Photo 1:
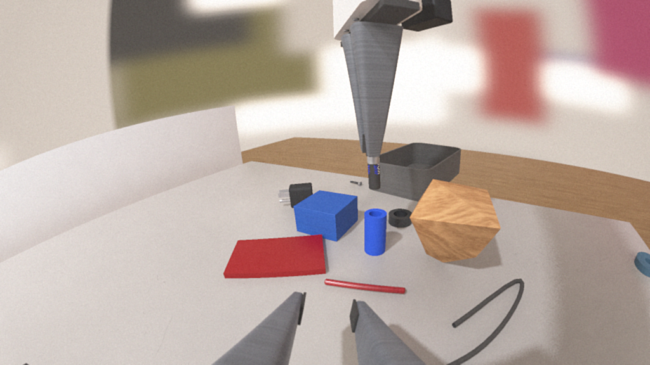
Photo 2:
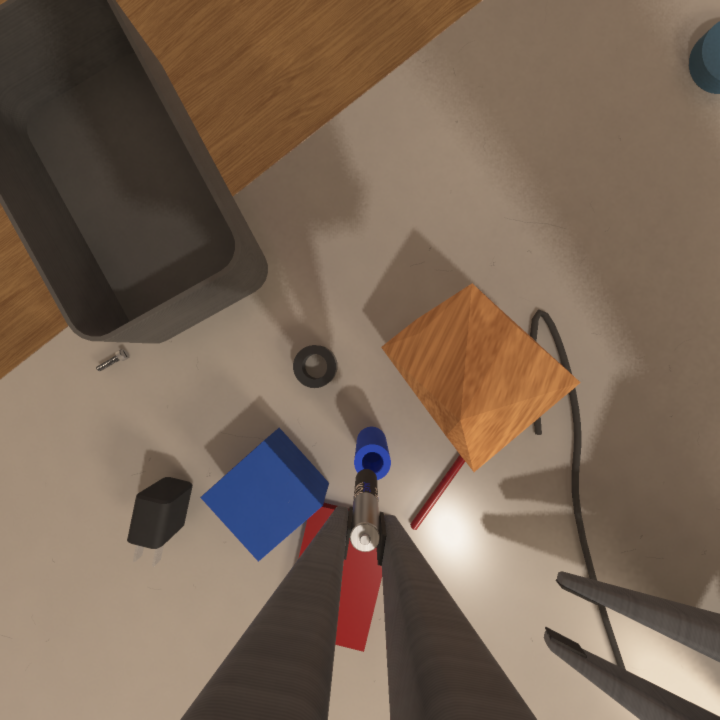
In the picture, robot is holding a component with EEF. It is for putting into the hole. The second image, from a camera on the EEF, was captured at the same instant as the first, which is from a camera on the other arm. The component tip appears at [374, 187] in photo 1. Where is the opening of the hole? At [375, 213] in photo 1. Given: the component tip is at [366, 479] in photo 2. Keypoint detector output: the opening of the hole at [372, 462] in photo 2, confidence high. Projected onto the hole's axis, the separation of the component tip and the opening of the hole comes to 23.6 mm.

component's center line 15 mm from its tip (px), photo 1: [374, 171]
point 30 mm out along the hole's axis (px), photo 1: [375, 182]
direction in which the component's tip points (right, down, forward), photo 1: [0.11, 0.94, 0.33]
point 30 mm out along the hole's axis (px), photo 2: [373, 486]
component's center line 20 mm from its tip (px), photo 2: [365, 500]
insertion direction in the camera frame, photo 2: [0.03, -0.03, 1.00]
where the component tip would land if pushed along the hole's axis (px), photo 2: [366, 461]
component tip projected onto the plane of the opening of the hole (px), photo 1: [374, 211]

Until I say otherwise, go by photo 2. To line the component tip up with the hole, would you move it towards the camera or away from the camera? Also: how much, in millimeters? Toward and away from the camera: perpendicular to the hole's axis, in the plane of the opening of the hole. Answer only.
0.7 mm away

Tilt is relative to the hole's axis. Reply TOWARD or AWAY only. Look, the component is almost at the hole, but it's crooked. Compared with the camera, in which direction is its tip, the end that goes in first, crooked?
TOWARD

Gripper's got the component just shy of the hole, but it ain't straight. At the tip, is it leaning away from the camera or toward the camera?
Toward

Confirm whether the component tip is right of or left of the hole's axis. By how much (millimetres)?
3.3 mm left

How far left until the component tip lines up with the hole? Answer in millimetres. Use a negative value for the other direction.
-3.3
